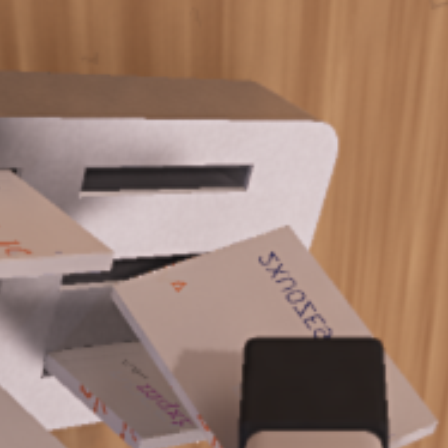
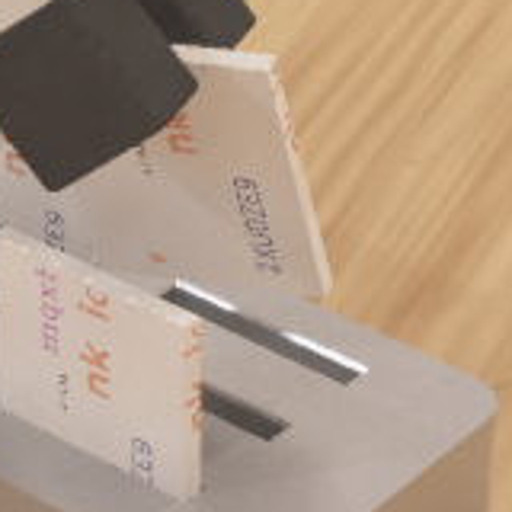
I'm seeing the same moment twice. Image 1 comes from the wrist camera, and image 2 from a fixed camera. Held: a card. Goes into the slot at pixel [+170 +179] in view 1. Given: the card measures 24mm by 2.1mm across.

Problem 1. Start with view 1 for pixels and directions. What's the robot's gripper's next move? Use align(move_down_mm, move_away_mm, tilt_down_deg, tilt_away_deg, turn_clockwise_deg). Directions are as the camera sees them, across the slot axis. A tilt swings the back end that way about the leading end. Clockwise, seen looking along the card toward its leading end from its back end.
align(-5.5, -2.2, -16, -10, 19)

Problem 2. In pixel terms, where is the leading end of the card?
[201, 258]

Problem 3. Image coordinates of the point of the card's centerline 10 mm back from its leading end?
[245, 320]

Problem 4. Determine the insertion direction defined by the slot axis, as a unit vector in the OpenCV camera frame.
[-0.65, -0.51, 0.56]

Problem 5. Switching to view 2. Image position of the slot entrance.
[258, 331]

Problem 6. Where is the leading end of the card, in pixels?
[215, 276]

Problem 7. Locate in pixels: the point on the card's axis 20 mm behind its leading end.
[173, 138]

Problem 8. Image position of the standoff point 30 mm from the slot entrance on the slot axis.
[261, 76]

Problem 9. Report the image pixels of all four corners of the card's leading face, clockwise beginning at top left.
[108, 254], [332, 283], [326, 299], [100, 270]

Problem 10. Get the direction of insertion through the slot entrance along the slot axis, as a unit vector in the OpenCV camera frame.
[-0.08, 0.87, 0.48]

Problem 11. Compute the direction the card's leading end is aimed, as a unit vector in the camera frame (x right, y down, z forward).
[0.08, 0.71, 0.70]

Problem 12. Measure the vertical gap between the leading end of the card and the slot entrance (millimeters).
9 mm

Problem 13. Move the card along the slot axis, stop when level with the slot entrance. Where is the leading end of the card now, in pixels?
[215, 354]

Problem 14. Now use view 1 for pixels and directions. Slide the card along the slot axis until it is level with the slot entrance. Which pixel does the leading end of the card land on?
[155, 224]

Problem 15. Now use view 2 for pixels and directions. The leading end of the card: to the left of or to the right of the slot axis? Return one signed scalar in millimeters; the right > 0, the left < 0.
-4

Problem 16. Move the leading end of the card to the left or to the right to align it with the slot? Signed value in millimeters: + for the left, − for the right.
-4
